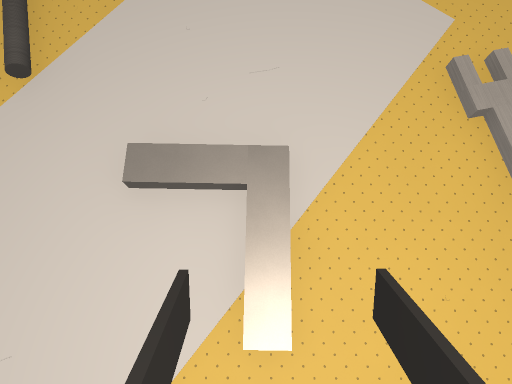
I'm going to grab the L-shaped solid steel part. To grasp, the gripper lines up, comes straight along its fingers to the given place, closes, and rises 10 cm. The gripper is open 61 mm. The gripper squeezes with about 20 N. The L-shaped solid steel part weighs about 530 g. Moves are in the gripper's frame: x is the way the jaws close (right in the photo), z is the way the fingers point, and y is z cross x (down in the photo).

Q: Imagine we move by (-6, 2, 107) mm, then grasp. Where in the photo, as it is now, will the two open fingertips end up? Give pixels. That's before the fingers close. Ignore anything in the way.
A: (210, 212) and (307, 212)

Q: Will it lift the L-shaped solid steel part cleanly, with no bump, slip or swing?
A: Yes.

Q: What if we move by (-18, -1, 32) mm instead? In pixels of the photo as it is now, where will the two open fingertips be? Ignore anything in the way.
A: (160, 254) and (306, 253)

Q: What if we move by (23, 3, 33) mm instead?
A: (258, 261) and (402, 261)

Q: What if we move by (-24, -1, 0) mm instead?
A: (118, 292) and (302, 291)

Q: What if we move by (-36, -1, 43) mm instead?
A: (125, 245) and (261, 245)

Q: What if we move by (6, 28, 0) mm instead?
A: (210, 367) and (385, 365)

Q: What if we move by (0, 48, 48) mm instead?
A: (210, 336) and (334, 335)

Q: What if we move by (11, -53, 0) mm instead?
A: (220, 130) and (423, 130)

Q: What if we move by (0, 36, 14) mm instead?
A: (199, 360) and (355, 359)
